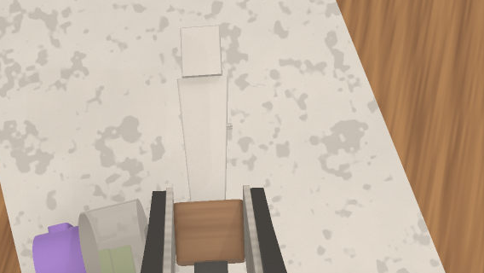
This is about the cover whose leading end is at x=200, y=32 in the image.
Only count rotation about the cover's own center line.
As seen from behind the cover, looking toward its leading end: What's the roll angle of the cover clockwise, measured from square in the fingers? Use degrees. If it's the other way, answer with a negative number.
-4.0

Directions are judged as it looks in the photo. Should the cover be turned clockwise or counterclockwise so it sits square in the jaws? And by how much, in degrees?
4.0 deg clockwise
